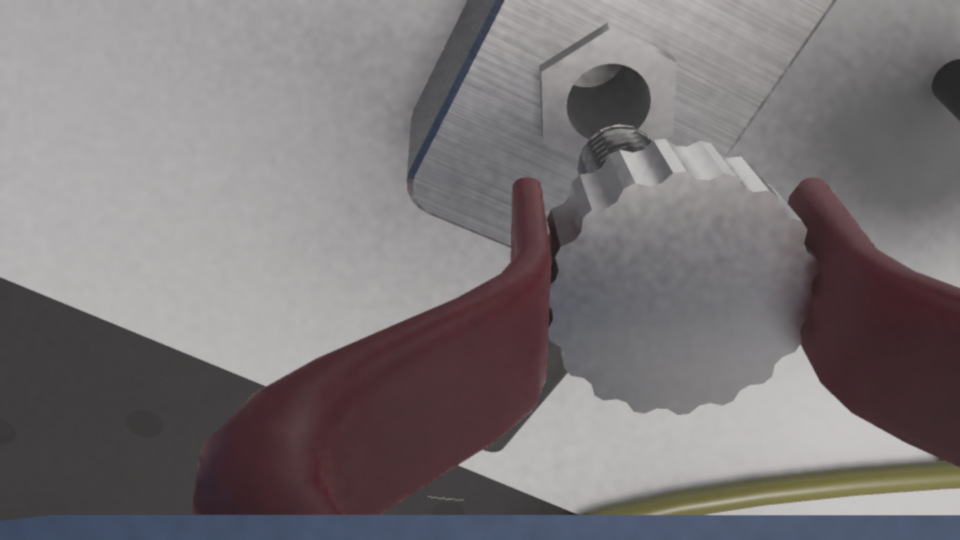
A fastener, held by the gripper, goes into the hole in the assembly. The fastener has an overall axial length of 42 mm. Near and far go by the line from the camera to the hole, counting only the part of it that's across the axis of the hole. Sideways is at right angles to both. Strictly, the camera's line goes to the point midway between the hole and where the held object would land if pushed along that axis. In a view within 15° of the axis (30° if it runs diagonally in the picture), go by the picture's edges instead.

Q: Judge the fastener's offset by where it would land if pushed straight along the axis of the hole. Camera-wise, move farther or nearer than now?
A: Nearer

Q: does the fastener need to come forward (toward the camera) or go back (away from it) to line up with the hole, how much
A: forward, 4 mm

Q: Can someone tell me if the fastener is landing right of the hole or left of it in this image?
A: It's landing left of it.

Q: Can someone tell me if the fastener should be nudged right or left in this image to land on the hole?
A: It should be nudged right.

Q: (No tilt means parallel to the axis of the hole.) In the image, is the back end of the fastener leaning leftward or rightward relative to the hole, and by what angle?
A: Rightward, 2°

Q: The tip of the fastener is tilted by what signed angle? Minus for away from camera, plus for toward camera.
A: -6°

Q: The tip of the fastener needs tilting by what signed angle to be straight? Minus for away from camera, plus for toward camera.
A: +6°
